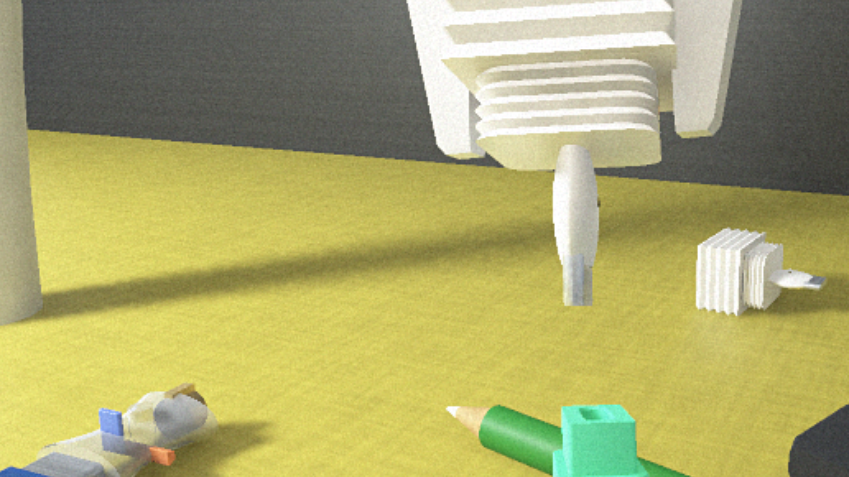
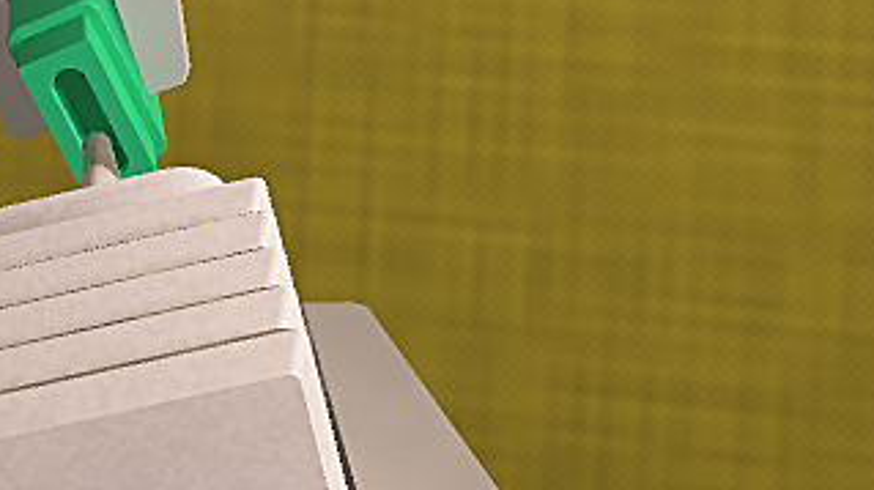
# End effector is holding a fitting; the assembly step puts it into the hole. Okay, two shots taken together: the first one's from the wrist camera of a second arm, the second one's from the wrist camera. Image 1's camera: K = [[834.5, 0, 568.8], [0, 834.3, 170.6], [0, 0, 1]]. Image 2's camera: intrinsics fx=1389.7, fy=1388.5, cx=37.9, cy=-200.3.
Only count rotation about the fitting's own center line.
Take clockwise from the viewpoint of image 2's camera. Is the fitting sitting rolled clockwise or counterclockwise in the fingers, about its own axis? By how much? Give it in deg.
counterclockwise, 13°
